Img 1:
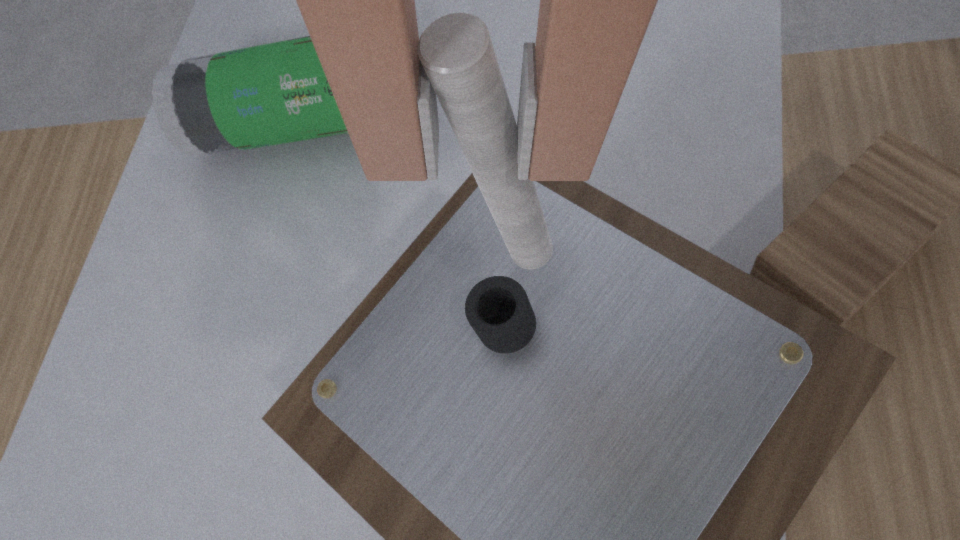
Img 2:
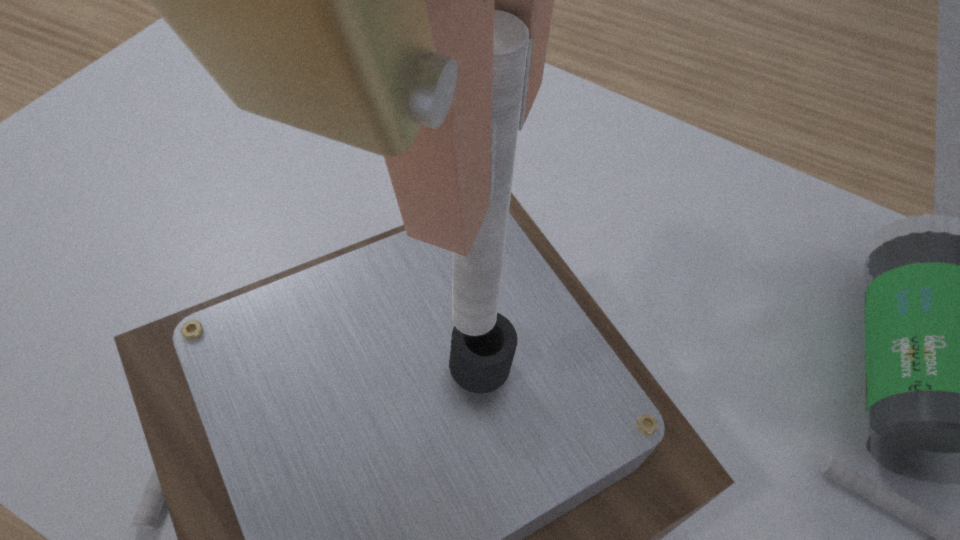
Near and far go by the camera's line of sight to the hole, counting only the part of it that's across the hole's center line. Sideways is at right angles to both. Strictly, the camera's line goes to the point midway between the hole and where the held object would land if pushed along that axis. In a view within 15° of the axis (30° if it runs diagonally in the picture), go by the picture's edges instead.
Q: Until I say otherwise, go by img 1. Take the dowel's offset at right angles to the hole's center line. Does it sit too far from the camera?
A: No.
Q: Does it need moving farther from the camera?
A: Yes.
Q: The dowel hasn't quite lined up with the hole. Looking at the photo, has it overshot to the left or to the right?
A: It has overshot to the right.
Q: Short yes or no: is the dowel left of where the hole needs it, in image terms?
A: No
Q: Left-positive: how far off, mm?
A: -12 mm
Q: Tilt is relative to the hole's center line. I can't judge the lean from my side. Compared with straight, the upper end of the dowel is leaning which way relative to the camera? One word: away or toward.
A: toward
